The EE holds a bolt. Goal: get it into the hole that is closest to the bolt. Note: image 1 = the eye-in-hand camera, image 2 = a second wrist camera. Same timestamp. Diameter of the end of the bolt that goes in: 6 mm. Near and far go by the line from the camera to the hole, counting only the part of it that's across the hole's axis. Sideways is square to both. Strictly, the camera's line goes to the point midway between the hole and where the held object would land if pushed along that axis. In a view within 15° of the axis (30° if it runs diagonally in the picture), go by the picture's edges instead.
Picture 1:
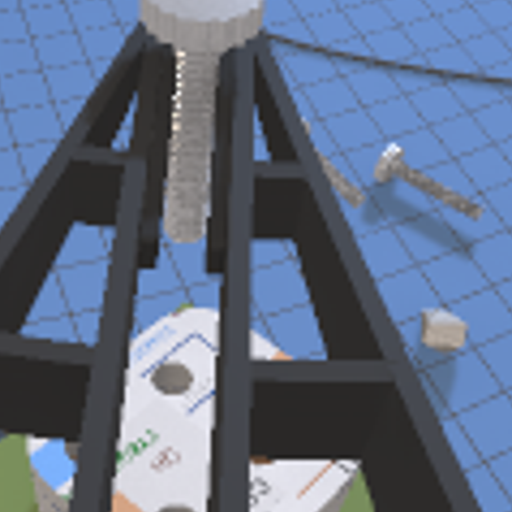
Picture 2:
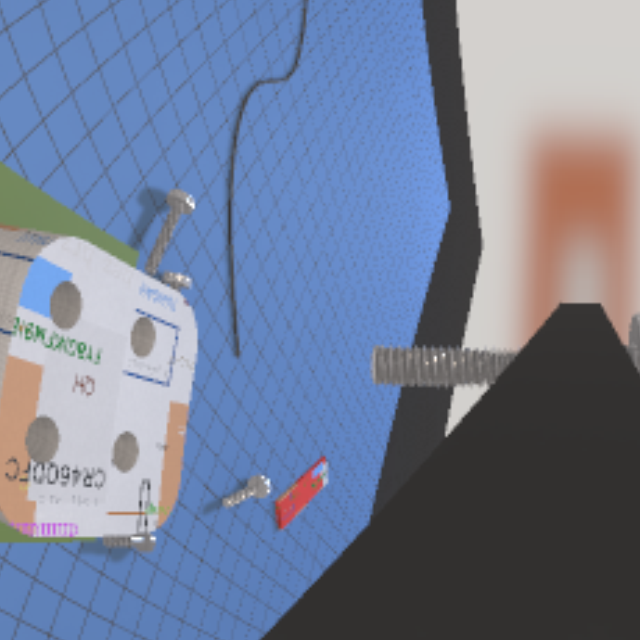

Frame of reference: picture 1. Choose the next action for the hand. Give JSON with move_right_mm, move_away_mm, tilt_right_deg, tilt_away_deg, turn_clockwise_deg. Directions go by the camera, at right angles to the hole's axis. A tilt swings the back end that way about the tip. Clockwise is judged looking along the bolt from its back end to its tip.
{"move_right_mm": 0.0, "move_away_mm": -2.8, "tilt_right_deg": 0, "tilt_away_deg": -6, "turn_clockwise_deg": 0}
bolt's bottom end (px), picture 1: (185, 229)
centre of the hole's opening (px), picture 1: (172, 378)
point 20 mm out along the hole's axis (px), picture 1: (177, 319)
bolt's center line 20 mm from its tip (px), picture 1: (193, 123)
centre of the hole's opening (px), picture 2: (143, 337)
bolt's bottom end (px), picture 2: (375, 365)
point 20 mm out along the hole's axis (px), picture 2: (243, 357)
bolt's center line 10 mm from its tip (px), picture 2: (444, 367)
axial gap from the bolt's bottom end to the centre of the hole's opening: 40.3 mm
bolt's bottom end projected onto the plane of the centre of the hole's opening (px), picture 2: (152, 329)
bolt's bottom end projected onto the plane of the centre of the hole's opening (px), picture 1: (173, 364)
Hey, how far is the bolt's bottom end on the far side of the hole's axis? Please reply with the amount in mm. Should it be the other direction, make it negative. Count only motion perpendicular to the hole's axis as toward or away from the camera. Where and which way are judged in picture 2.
2.4
